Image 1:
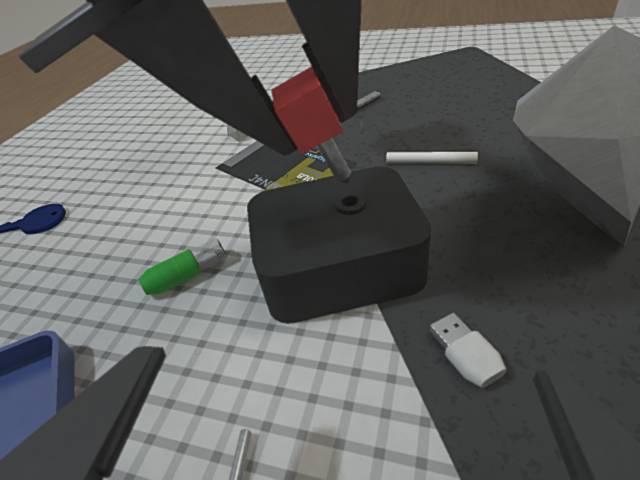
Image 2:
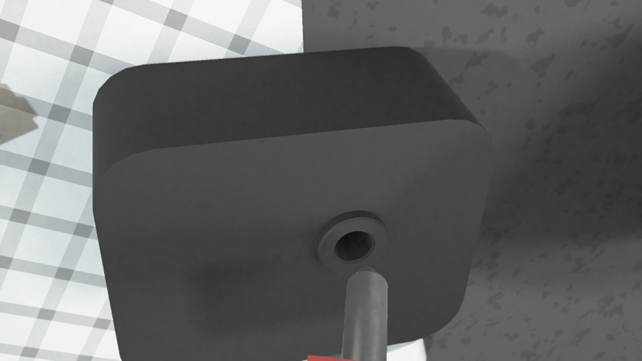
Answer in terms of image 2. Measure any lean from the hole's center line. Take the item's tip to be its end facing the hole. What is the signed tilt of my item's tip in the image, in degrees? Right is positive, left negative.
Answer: 18°
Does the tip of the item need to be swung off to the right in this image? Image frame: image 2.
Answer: No.
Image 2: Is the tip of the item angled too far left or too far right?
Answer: Too far right
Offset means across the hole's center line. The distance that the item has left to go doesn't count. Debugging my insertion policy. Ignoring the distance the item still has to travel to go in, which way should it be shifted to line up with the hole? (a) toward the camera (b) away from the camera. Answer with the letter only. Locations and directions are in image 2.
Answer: b
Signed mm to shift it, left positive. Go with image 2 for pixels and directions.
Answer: 0.7 mm
